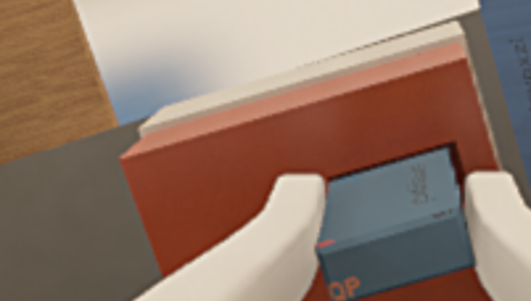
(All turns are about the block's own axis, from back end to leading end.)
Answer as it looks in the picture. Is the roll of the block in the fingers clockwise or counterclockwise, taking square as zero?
counterclockwise
